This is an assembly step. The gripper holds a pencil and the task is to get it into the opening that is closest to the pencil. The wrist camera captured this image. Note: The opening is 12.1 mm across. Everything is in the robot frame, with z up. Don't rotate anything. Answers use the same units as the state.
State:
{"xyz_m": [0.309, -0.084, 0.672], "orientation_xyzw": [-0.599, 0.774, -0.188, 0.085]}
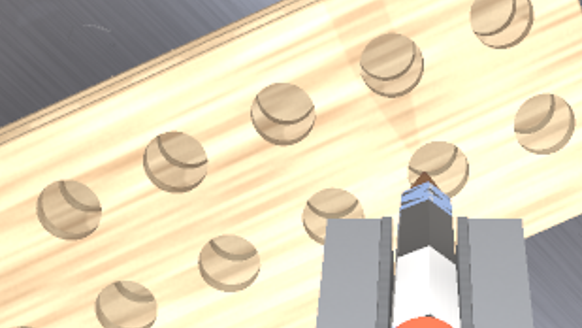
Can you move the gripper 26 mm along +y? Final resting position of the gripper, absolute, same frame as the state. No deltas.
[0.309, -0.058, 0.672]

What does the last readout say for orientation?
[-0.599, 0.774, -0.188, 0.085]
